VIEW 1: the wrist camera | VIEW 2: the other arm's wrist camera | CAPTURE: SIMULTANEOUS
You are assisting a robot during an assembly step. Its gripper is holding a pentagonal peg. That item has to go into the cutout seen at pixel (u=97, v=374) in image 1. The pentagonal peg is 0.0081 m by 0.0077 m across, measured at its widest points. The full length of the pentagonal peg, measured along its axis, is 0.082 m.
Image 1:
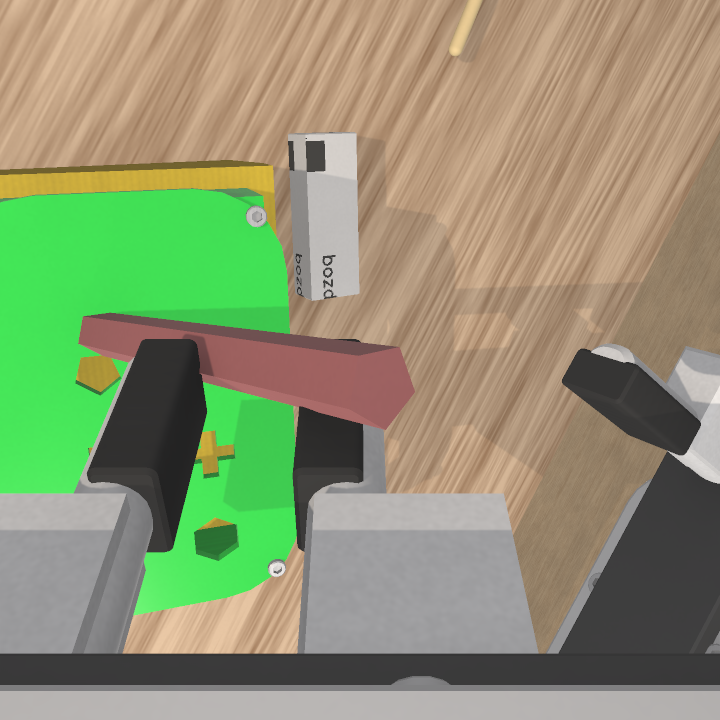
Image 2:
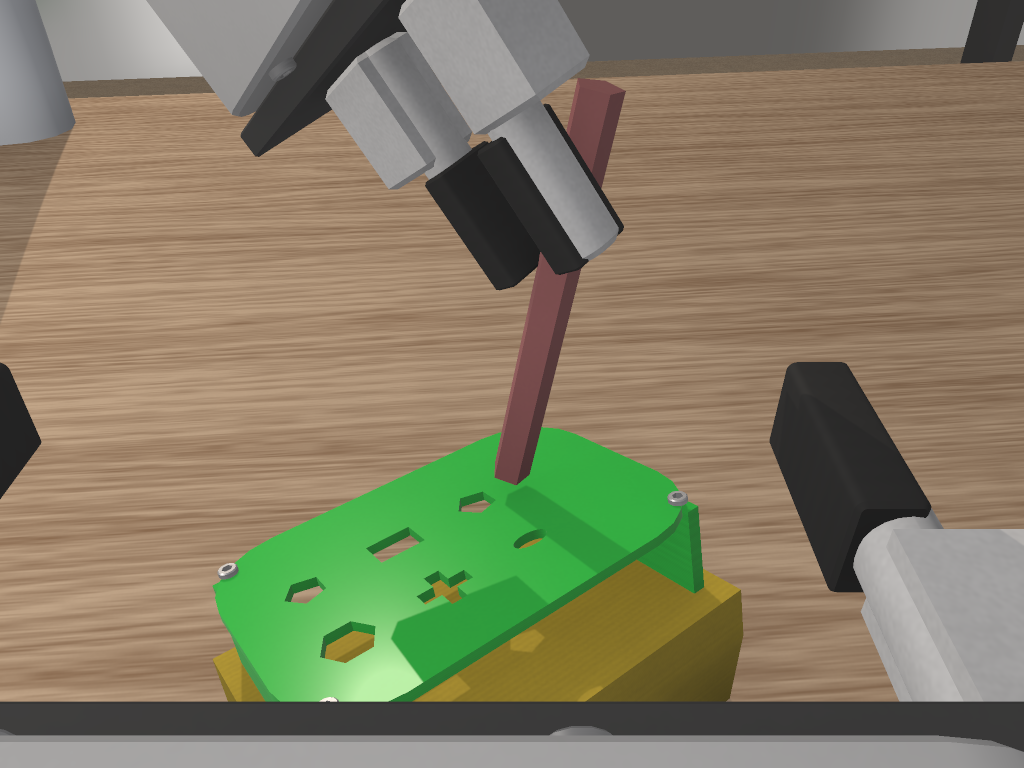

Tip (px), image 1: (99, 333)
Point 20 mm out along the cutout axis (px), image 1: (94, 410)
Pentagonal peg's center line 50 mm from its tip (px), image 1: (225, 357)
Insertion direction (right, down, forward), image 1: [-0.29, -0.28, 0.91]
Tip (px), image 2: (510, 472)
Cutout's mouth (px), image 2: (475, 502)
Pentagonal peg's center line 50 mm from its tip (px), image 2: (557, 267)
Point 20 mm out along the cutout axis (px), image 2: (458, 420)
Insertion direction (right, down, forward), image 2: [0.16, 0.90, 0.40]
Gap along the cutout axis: 4.0 mm
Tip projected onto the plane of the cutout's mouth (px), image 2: (513, 487)
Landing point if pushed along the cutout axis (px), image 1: (99, 327)
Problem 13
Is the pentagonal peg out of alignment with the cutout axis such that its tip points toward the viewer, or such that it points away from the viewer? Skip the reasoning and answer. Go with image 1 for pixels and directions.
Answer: Away
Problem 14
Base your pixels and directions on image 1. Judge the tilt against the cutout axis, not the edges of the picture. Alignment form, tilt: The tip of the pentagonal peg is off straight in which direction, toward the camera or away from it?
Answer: The tip is off straight by 13° away from the camera.
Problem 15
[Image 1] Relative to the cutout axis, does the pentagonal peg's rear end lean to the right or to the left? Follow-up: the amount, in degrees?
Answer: Right, 18°
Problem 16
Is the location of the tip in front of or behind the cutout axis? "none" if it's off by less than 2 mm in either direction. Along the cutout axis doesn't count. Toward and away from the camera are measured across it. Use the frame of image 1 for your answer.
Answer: In front
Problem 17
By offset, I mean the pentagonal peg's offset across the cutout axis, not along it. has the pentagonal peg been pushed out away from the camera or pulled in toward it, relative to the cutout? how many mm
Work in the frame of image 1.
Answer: pulled in toward the camera, 9.1 mm
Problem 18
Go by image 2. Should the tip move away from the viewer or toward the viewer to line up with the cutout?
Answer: Toward
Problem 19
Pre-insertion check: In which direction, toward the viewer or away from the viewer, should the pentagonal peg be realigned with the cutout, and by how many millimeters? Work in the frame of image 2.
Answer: Toward the viewer, 3.1 mm
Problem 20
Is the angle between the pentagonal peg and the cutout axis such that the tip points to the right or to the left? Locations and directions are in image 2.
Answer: Left
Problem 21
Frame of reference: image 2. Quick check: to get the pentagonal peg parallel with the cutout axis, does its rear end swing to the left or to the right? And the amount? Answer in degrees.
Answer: Left, 17°
